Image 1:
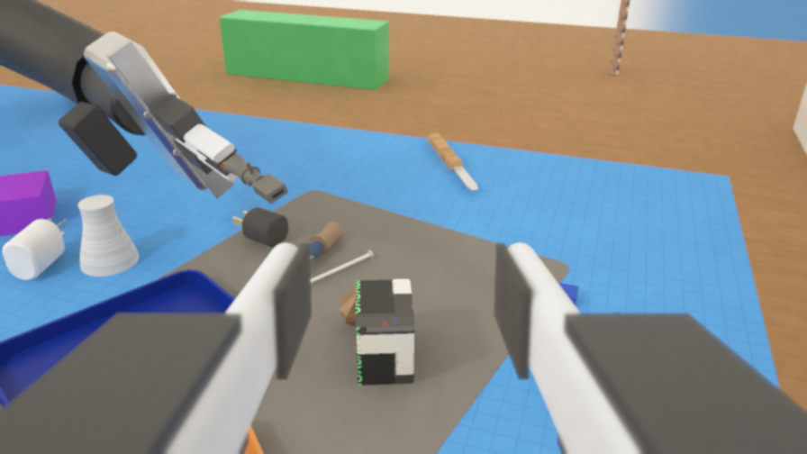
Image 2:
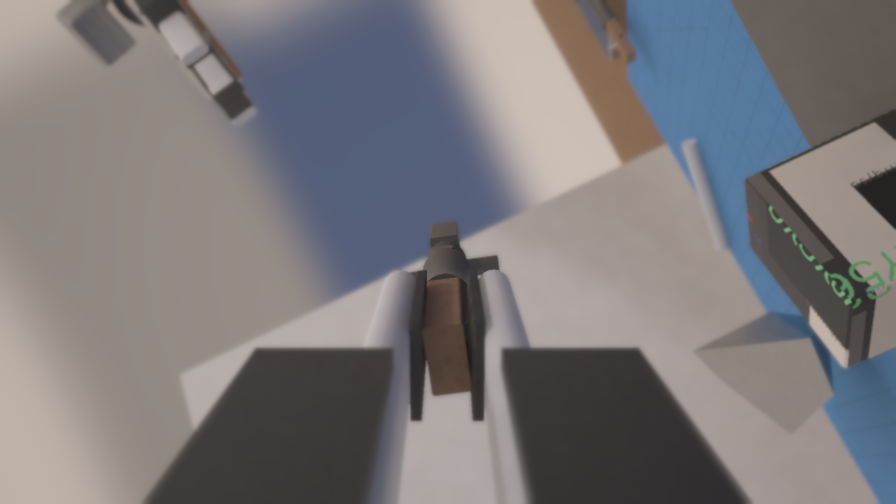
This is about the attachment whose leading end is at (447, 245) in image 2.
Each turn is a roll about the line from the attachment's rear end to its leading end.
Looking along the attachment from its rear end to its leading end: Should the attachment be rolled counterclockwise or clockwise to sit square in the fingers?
clockwise

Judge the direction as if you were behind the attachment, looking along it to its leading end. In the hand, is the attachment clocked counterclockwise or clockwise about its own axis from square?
counterclockwise

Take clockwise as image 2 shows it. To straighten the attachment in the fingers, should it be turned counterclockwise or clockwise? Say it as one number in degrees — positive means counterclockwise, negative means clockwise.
-7.8
